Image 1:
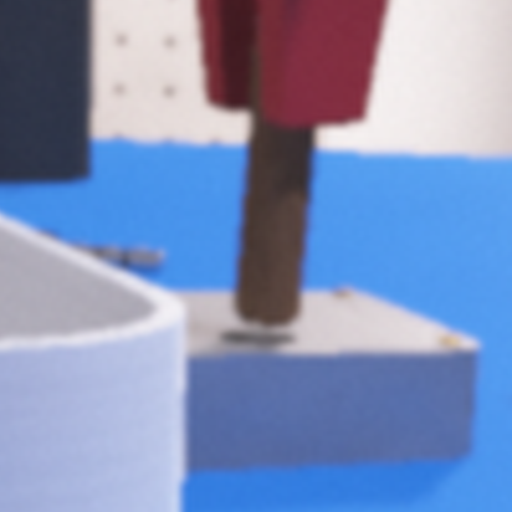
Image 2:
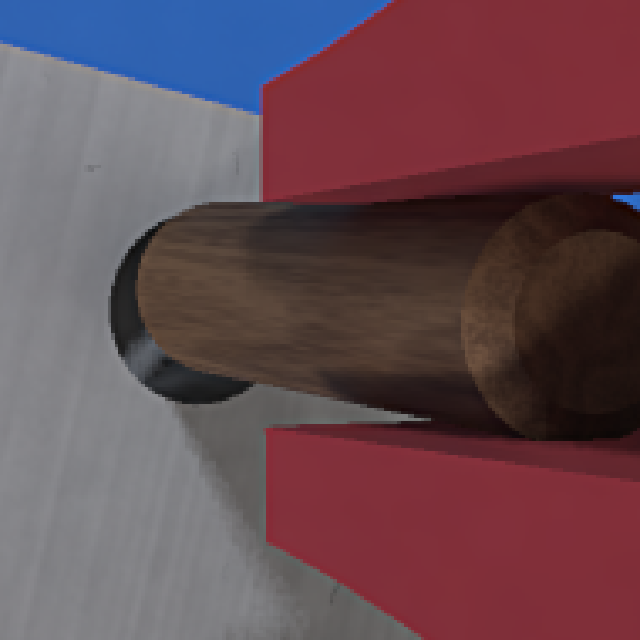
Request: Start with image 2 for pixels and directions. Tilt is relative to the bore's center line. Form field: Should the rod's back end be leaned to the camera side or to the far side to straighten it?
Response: The back end should be leaned 3° to the far side.

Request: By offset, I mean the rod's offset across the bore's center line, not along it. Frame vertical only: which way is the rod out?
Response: Toward the top

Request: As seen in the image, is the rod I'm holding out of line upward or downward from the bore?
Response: upward

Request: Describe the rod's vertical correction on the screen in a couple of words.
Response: Move it down
